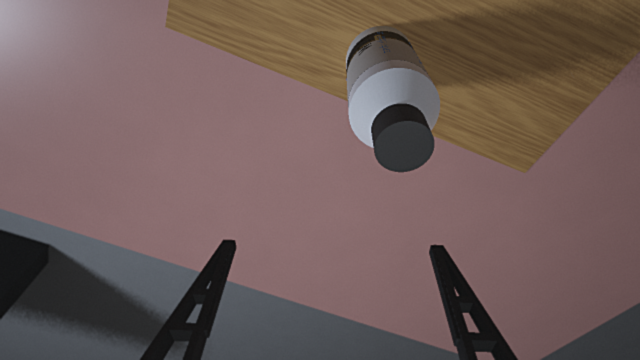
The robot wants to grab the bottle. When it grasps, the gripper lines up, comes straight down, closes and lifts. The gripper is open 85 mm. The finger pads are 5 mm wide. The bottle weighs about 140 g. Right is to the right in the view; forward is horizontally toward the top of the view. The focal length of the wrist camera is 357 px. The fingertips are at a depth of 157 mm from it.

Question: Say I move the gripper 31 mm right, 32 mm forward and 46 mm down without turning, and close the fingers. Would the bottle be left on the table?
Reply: No
